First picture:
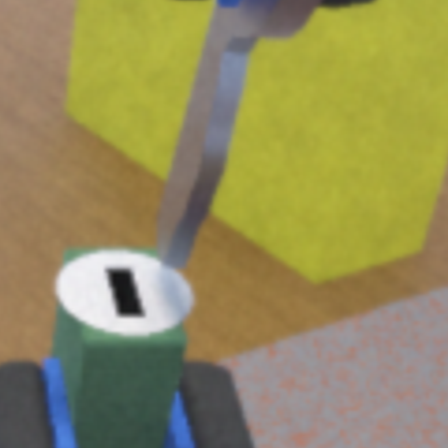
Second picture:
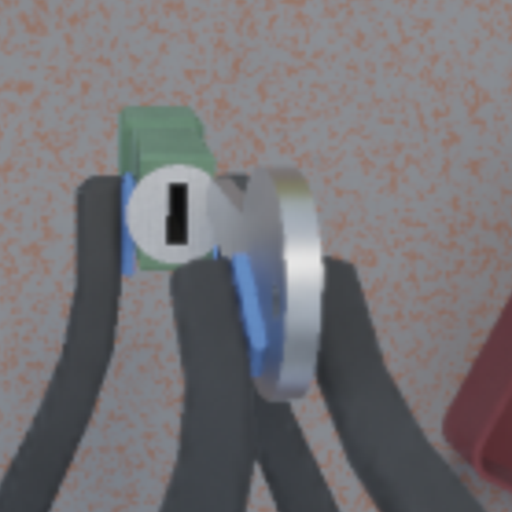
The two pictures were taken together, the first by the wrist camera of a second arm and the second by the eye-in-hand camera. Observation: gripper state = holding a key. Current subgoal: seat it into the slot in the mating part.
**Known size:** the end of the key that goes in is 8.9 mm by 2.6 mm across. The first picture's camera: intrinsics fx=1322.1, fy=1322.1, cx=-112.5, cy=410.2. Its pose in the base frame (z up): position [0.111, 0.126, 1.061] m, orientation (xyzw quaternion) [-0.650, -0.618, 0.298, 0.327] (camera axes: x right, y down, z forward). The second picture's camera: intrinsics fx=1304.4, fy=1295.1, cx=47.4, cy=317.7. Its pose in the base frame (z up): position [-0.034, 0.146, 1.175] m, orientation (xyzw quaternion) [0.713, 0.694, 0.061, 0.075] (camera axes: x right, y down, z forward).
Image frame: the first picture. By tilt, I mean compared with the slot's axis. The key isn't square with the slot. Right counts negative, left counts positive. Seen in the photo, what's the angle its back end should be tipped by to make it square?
4°
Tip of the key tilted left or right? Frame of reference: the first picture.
Left
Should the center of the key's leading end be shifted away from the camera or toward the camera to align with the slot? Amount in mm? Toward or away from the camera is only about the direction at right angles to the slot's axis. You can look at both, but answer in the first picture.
3.7 mm toward
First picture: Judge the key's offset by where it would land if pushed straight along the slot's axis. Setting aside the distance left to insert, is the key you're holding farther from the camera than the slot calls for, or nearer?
Farther
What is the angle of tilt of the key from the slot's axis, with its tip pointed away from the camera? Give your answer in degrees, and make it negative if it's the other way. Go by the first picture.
0
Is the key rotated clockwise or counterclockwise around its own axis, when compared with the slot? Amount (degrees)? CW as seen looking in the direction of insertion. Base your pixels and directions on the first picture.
0 deg
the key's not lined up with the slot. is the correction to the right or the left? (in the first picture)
to the left
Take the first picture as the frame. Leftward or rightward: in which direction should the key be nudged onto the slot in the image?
Leftward
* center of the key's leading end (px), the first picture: (170, 260)
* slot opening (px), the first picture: (124, 291)
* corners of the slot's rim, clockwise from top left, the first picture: (103, 266), (131, 266), (146, 318), (117, 318)
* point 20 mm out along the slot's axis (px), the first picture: (152, 133)
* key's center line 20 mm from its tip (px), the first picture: (216, 102)
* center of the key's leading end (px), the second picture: (214, 202)
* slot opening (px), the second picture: (177, 214)
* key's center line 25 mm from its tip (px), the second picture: (247, 244)
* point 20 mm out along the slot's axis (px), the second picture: (189, 244)
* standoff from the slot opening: 2.6 mm
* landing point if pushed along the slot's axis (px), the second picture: (213, 199)
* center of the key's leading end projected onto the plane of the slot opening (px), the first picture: (166, 279)
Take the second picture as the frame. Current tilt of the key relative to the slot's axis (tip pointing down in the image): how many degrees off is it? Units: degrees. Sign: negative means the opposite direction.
-1
